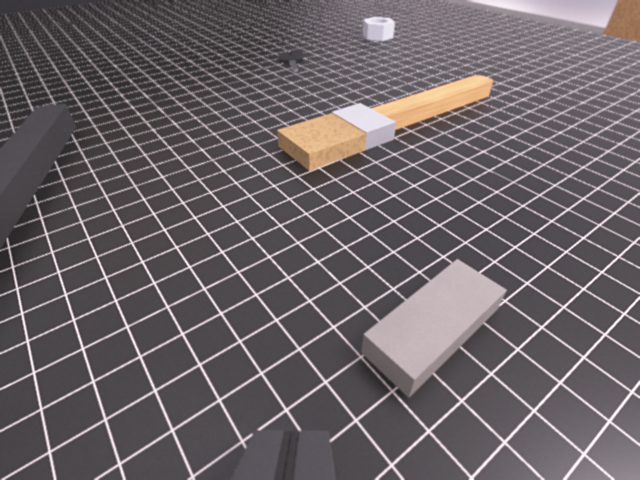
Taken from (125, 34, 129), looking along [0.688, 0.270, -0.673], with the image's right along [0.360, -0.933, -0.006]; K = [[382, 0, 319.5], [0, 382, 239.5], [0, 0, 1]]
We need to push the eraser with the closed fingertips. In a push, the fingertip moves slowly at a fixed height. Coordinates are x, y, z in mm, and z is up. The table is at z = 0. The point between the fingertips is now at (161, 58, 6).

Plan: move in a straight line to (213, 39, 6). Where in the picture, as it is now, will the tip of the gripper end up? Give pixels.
(393, 332)

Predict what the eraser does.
It slides, and turns clockwise by about 5° (seen from above).

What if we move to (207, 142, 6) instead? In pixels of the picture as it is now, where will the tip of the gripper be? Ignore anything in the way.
(160, 271)

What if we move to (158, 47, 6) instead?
(322, 473)

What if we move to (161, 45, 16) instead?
(334, 455)

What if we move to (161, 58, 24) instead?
(287, 422)

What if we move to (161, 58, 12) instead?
(290, 442)

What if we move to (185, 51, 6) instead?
(340, 387)
